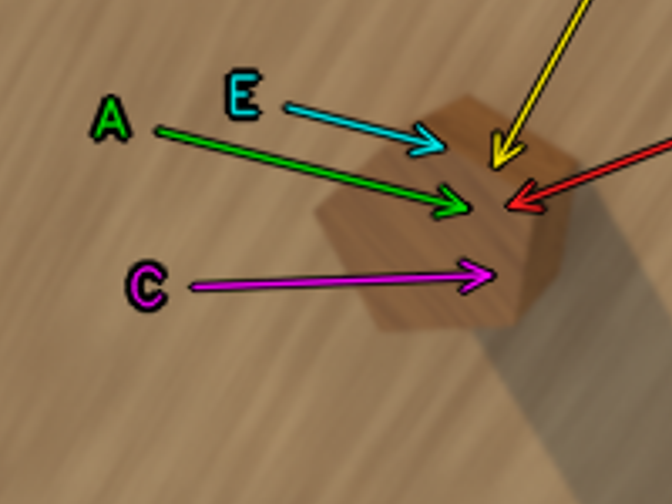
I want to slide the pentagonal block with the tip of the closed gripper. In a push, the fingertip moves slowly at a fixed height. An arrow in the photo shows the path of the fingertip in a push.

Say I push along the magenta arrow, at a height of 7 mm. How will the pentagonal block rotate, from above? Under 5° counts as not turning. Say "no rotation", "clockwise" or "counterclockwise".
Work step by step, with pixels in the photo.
The push goes from [193, 287] to [489, 275].
In the photo, it goes mostly right.
The center of mass is at [459, 217]. Projected to the push's height, it's at [475, 205].
The push's line passes below the center of mass.
Pushing right, below the center of mass, turns it counterclockwise.
Answer: counterclockwise
